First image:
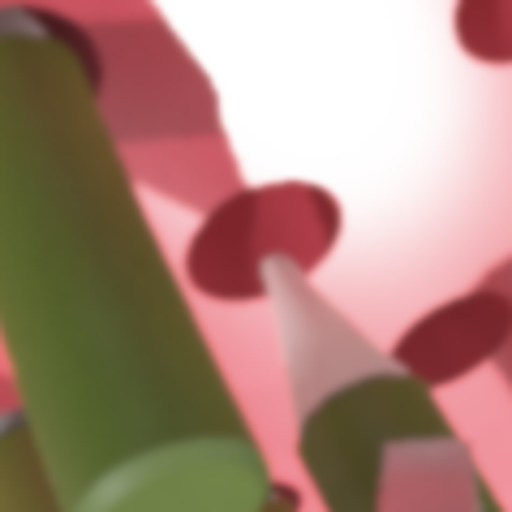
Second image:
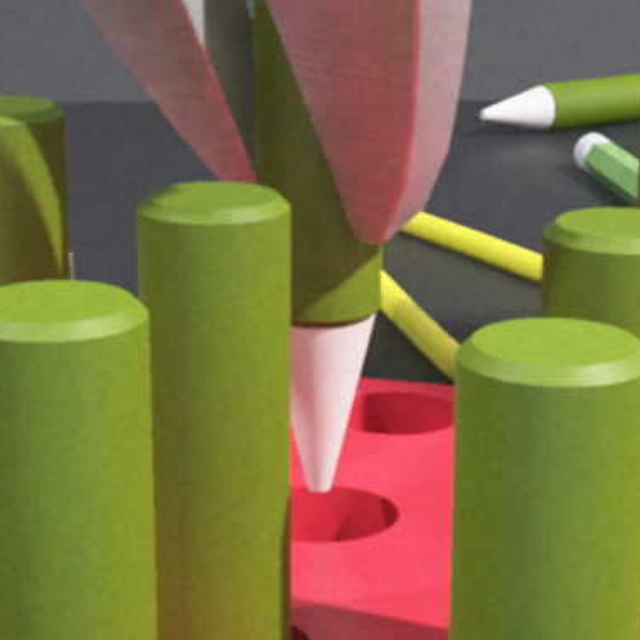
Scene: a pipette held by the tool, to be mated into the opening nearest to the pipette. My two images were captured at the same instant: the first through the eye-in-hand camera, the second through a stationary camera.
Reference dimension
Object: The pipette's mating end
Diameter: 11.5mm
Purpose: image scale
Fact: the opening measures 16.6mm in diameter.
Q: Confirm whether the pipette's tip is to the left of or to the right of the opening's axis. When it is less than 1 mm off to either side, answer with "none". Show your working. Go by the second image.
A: Tip at (319, 487), opening at (321, 513)
Gap along the axis ≈ 2.9 mm
Pushed straight in, it lands at (319, 513)
Its miss has a component of 2.7 px to the left
Scale that way ≈ 9.38 px/mm
Offset = 2.7 / 9.38 = 0.3 mm
So: none

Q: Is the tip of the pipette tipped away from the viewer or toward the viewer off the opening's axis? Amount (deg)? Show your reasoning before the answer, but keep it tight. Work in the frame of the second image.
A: If it were straight, the pipette would be seen about 69° from end-on
It's seen about 69° from end-on
Its tail end leans 69 - 69 = 0°
So: 0°

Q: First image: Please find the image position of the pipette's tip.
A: (274, 263)

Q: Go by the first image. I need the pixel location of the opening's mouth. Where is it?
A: (265, 242)

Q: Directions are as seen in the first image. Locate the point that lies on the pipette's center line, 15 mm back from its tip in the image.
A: (339, 380)

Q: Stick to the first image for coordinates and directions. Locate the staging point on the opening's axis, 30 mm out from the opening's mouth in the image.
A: (404, 484)

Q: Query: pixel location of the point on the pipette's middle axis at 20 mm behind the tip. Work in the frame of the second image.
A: (319, 306)

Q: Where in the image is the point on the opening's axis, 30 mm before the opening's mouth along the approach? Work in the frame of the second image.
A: (322, 239)

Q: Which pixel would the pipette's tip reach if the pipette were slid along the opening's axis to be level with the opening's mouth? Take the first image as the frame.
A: (263, 242)

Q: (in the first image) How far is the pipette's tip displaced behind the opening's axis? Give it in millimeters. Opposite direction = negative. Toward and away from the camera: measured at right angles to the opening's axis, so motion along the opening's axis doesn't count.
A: -0.2

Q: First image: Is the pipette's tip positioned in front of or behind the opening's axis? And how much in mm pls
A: 0.2 mm in front

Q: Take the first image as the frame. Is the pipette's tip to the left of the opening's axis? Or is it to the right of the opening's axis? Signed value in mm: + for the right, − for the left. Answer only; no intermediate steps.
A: -0.2
